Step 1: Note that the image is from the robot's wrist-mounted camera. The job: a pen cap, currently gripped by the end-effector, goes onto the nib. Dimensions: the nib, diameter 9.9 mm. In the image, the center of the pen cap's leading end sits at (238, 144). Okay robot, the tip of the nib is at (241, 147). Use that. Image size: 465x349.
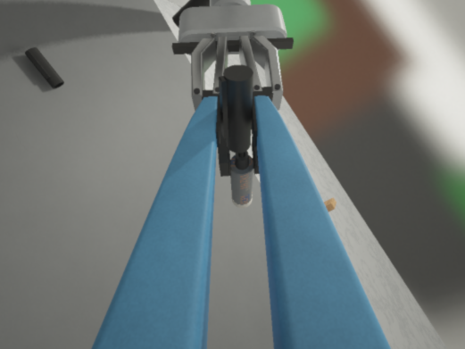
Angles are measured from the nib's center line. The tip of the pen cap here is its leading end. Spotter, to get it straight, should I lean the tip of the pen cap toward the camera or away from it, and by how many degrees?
Away from the camera, 10°

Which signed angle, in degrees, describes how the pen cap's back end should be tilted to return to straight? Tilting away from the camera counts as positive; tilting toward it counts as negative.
-10°

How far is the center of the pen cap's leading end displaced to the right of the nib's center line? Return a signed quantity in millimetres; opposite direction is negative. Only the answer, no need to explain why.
-2

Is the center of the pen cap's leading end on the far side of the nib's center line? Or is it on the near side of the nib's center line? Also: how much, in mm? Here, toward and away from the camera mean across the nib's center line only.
near side, 4 mm
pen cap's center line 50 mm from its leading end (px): (238, 72)
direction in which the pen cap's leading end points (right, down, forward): [0.00, 0.76, 0.65]
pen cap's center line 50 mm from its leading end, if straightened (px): (237, 85)
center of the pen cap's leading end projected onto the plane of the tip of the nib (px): (238, 153)
